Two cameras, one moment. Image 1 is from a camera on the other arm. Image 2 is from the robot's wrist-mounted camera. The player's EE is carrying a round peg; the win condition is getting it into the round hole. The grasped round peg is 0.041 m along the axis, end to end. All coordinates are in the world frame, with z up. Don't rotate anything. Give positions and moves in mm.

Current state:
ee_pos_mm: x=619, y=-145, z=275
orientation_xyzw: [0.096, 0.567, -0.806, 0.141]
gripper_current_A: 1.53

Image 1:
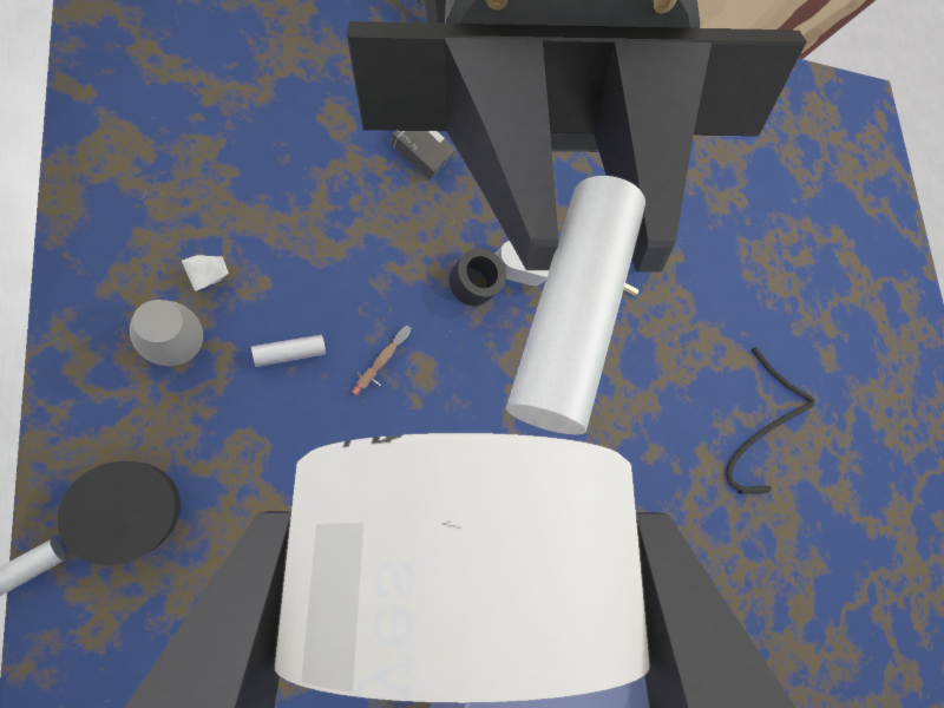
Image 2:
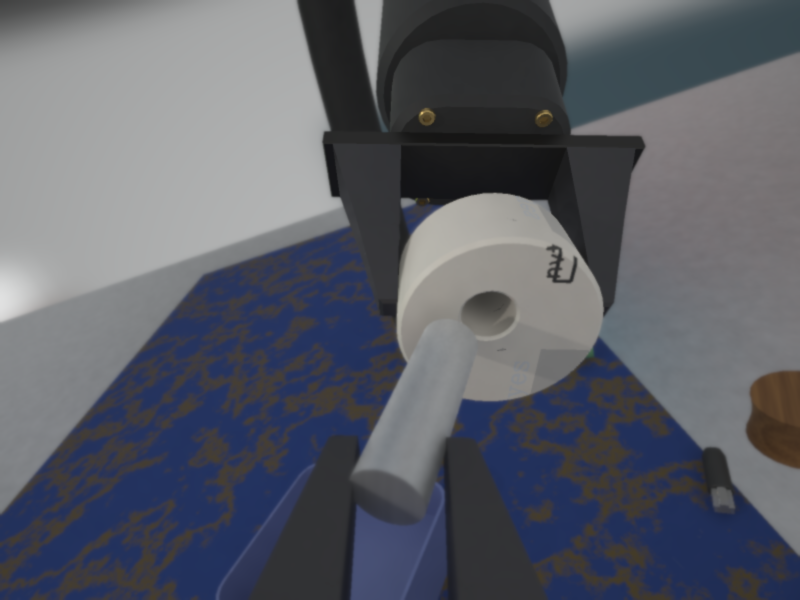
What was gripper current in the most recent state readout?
1.53 A

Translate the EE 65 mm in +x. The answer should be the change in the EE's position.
x=65, y=0, z=0
